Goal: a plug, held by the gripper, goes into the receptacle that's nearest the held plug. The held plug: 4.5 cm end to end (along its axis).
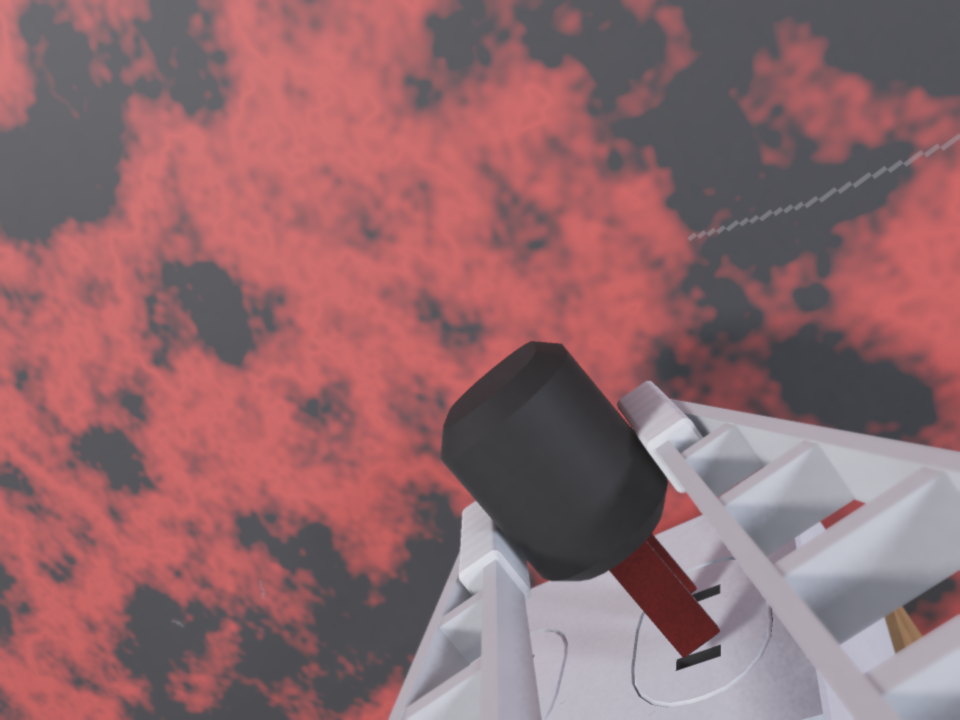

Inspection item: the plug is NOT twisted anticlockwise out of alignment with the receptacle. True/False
False

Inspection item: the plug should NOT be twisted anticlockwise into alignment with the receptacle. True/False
True

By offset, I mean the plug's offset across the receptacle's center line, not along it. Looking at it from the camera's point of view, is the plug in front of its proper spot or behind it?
front

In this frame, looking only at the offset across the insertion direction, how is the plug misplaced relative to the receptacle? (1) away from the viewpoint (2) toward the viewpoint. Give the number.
2

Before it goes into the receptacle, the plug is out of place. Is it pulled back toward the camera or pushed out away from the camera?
Pulled back

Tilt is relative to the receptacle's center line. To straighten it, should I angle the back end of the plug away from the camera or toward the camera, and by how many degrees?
Toward the camera, 4.3 degrees

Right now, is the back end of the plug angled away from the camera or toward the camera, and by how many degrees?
Away from the camera, 4.3 degrees

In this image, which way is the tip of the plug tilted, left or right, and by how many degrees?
Right, 3.1 degrees

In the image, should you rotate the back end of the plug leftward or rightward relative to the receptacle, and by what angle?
Rightward, 3.1°
